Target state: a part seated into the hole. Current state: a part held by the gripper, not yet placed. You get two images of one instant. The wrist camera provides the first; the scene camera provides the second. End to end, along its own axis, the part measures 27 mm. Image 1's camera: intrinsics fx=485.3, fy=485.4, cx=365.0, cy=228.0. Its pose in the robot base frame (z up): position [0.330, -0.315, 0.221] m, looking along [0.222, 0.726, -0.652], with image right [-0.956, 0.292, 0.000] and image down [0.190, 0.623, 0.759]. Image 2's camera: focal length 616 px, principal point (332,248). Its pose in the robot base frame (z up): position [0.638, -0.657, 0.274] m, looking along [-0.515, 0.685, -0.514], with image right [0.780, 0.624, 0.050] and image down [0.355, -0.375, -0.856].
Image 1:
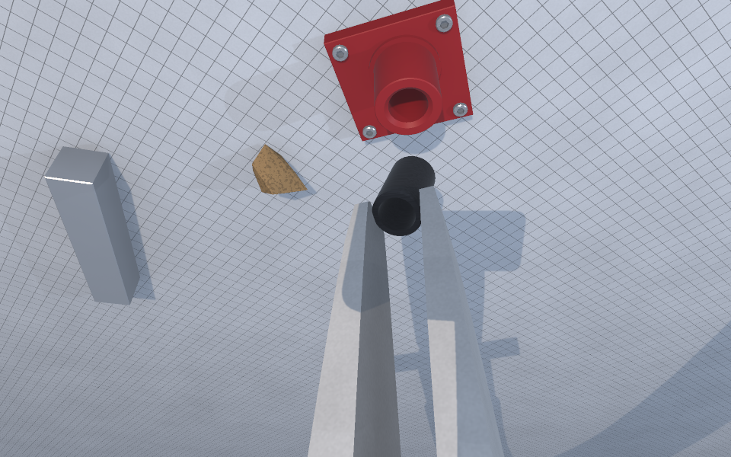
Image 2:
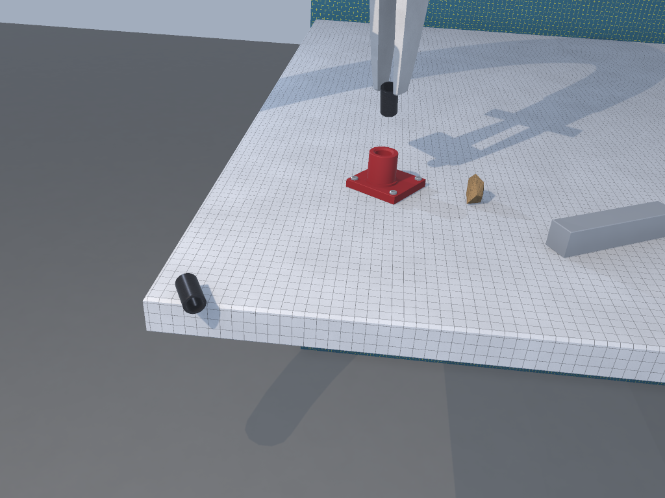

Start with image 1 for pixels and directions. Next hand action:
Tilt the part's back end 12 deg to the right and 20 deg further from the camera, pivoting on its tip. Move the part 0.8 mm to the right. Then guide it straight in.
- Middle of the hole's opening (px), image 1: (408,108)
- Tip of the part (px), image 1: (412,177)
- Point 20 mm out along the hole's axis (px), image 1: (411,140)
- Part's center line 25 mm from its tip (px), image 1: (398,211)
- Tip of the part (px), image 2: (388,111)
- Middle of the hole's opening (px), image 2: (383,151)
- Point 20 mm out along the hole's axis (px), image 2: (385,131)
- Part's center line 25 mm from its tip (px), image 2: (389,89)
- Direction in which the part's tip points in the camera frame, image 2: [0.05, 0.59, 0.80]
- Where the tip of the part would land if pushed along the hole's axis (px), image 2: (384,151)
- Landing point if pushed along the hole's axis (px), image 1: (406,109)
